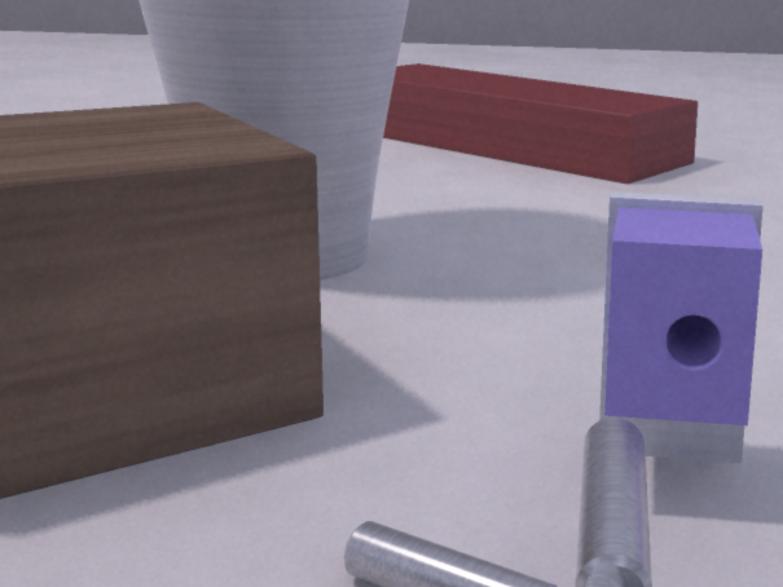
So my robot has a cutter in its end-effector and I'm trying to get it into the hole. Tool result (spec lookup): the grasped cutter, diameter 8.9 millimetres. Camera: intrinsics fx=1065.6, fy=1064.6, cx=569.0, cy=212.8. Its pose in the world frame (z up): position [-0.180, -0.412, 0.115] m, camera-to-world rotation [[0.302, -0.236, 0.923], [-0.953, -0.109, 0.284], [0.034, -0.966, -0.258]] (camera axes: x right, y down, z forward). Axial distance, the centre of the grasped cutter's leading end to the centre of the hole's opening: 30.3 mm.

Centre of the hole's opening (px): (693,341)
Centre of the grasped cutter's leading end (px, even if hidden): (614,442)
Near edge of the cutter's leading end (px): (614,420)
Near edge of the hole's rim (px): (694,316)
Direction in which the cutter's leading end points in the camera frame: [0.04, -0.28, 0.96]
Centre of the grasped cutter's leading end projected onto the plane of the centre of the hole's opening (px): (622,361)
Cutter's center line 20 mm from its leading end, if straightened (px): (606,514)
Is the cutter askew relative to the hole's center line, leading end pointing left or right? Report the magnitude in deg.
3° left
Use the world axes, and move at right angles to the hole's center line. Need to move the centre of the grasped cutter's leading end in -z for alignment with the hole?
No
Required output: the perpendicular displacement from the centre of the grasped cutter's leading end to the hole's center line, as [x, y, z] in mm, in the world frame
[2.6, -11.6, 4.5]
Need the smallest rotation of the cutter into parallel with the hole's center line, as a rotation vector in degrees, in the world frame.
[0, 1, -3]
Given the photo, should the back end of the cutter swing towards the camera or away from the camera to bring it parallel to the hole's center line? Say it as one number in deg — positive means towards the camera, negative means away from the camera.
1
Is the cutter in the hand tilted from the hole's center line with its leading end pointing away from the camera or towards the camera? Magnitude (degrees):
1° towards
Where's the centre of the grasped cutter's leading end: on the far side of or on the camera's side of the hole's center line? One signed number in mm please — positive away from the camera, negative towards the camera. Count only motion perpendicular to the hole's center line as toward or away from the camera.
4
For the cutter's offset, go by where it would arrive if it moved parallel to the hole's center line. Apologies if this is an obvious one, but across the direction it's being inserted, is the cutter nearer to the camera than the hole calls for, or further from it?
further
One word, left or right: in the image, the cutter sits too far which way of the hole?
left
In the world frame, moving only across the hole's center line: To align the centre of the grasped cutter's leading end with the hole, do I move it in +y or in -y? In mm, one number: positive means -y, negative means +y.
12
